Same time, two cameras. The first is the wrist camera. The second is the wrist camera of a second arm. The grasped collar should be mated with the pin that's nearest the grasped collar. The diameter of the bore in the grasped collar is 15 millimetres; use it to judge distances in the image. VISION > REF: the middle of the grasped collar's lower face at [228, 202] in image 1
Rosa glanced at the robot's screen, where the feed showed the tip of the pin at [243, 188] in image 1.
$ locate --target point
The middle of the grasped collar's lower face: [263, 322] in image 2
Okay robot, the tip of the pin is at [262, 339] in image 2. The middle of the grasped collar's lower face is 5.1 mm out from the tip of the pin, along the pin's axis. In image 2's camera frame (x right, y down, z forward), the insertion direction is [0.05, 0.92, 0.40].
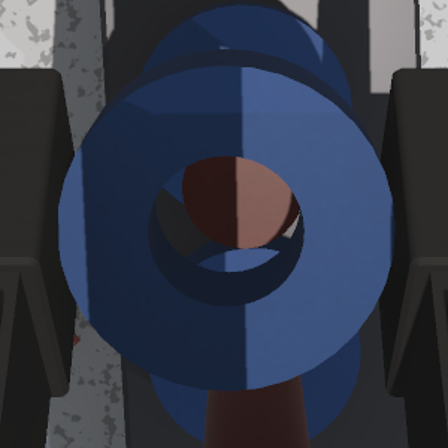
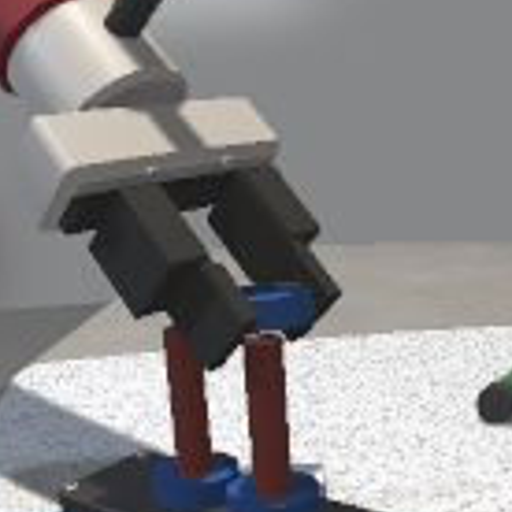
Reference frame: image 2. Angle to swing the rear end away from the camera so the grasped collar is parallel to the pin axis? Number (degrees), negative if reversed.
-3
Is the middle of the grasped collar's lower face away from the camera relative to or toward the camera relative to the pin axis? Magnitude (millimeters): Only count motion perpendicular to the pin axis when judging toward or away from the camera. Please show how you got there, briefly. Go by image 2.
Image 2: leading end at [263, 322], pin at [262, 339]
Image 1: leading end at [228, 202], pin at [243, 188]
Let g be the gap along the axis, d the offset away from image 2's camera, and s the offset to the right in image 2
s ≈ 0.8 mm
In image 2 it looks 5.3 mm out along the axis: 0.97 g + 0.25 d = 5.3
In image 1 it looks -1.6 mm across the axis (right is positive): -0.73 d - 0.68 s = -1.6
Solving: g = 5.1 mm, d = 1.4 mm
Answer: 1.4 mm away
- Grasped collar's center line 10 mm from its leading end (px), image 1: [226, 232]
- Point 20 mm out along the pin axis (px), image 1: [243, 234]
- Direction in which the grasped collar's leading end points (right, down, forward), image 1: [0.01, -0.18, 0.98]
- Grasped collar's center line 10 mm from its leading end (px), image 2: [260, 291]
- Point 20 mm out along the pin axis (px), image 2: [257, 278]
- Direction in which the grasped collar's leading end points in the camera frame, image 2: [0.09, 0.93, 0.36]
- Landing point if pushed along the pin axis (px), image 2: [264, 338]
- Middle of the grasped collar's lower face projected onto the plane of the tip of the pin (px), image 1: [228, 192]
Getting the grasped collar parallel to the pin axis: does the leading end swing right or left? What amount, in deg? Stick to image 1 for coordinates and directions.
0 deg
